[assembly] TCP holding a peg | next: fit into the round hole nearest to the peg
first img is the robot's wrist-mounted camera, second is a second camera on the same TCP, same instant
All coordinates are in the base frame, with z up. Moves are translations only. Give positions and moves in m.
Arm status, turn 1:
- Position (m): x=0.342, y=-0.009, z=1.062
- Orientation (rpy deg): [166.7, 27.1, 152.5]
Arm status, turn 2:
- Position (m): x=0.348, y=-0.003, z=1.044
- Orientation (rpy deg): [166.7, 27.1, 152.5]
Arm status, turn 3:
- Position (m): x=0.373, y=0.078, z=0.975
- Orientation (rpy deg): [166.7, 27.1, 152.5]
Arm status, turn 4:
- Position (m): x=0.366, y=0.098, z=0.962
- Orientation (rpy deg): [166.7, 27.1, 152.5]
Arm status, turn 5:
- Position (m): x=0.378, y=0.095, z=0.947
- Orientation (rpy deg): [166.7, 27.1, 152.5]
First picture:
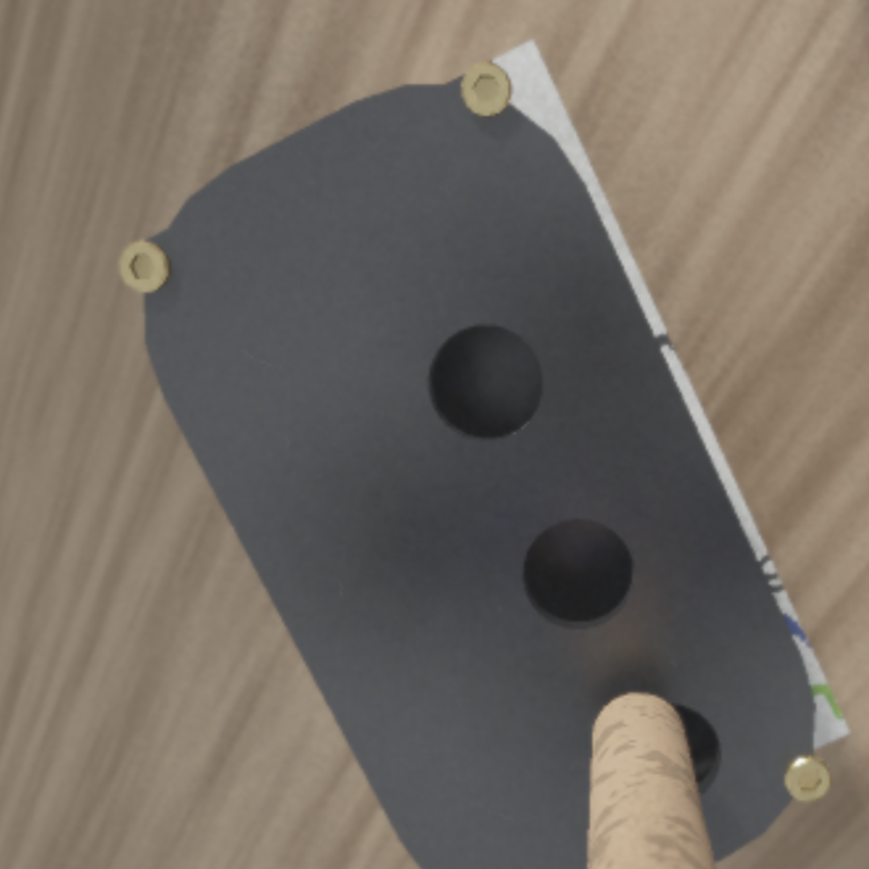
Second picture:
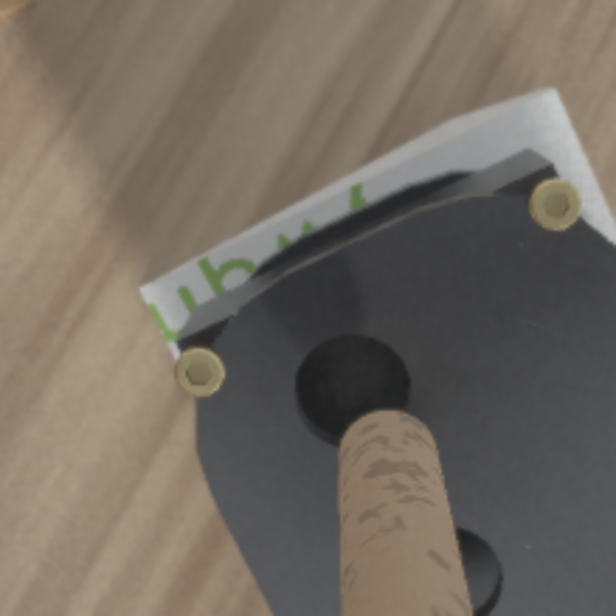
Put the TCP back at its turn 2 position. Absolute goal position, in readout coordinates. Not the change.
x=0.348, y=-0.003, z=1.044

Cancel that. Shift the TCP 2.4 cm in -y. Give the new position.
x=0.378, y=0.071, z=0.947
